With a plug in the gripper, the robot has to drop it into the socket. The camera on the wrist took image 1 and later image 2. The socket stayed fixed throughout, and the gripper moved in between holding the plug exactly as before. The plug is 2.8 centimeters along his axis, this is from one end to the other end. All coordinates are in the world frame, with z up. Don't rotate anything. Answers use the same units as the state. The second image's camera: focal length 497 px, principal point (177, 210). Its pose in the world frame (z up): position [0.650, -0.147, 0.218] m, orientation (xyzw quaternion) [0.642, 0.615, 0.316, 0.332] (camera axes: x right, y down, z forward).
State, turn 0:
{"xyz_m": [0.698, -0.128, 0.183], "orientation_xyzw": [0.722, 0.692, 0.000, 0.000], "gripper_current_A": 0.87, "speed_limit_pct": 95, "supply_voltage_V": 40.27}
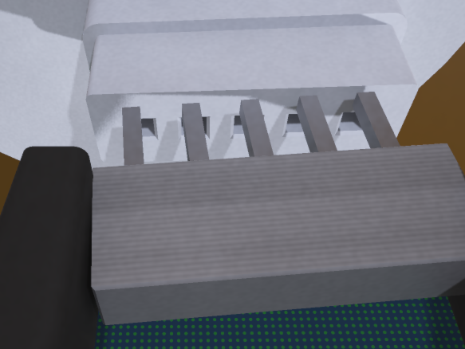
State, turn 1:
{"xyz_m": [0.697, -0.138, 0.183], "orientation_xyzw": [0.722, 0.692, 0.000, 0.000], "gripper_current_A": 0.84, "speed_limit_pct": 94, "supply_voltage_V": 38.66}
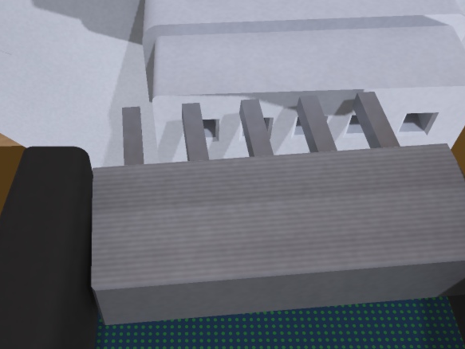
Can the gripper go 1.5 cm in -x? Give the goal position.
[0.682, -0.138, 0.183]
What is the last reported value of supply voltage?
38.66 V
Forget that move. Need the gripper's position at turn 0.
[0.698, -0.128, 0.183]
